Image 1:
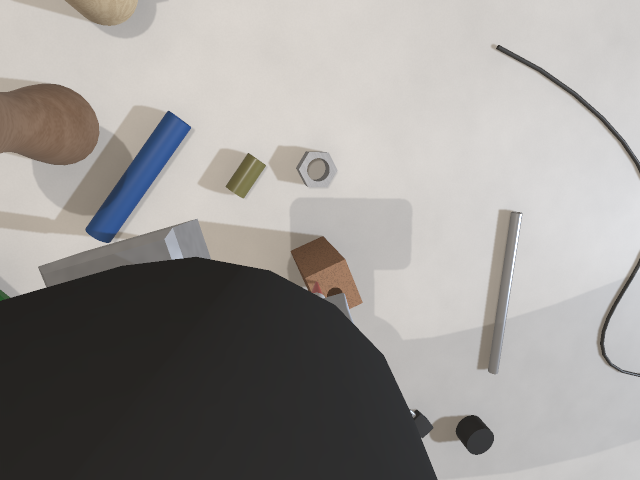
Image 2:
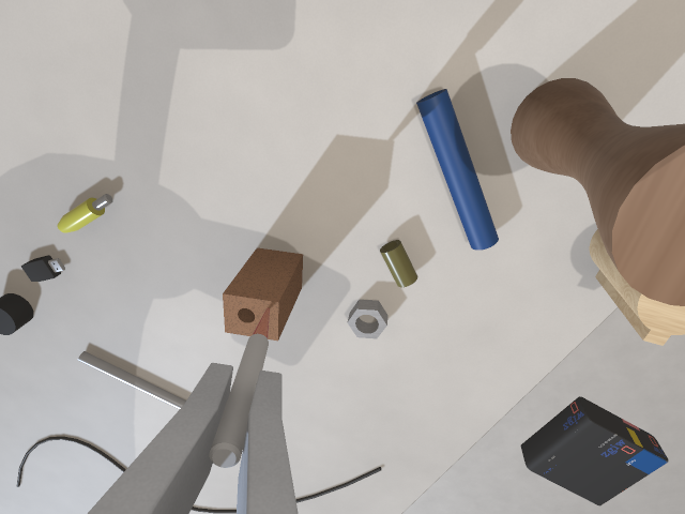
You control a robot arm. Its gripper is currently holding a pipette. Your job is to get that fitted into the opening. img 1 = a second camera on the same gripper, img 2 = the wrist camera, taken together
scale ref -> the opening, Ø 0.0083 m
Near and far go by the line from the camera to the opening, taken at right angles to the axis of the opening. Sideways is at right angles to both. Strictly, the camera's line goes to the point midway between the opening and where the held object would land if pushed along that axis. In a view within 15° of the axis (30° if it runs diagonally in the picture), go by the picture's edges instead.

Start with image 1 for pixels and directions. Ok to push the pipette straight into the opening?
Not yet. Tilt the pipette's tail end 12.3 degrees right and 5.5 degrees down in the image, pivoting on its tip. Move the pipette 10 mm right and 8 mm down in the image. Then push it straight in.
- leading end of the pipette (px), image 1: [316, 282]
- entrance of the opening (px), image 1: [334, 295]
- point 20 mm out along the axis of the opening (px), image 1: [346, 311]
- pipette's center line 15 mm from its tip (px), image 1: [316, 291]
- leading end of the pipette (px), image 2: [268, 308]
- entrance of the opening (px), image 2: [246, 315]
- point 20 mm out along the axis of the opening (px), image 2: [229, 343]
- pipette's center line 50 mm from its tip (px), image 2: [249, 372]
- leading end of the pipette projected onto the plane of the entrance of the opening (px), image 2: [268, 308]
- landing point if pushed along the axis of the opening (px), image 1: [316, 282]

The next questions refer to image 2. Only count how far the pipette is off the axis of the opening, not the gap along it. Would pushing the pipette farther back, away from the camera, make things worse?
No

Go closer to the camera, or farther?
Farther.
